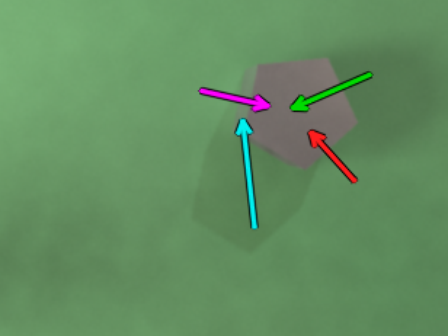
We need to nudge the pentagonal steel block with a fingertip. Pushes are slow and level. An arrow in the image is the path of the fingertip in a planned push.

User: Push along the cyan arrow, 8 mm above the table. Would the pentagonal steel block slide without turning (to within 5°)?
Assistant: No
